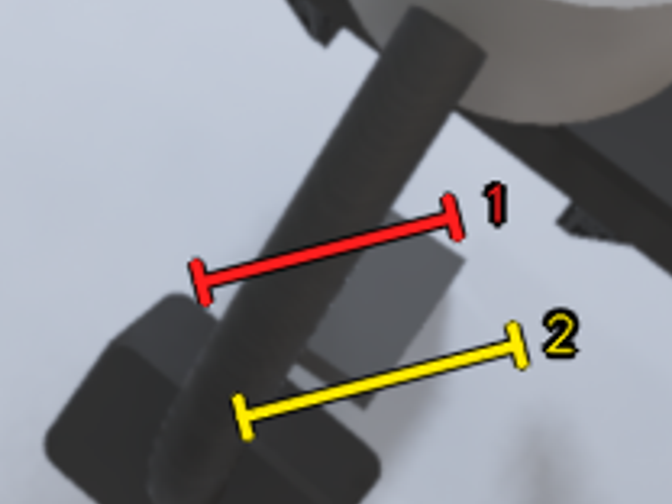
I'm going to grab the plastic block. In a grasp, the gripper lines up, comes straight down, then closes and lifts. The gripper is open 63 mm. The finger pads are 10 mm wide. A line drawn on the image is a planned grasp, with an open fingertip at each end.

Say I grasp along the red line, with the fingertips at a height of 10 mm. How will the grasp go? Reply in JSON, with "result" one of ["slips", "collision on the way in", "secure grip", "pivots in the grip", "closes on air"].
{"result": "slips"}
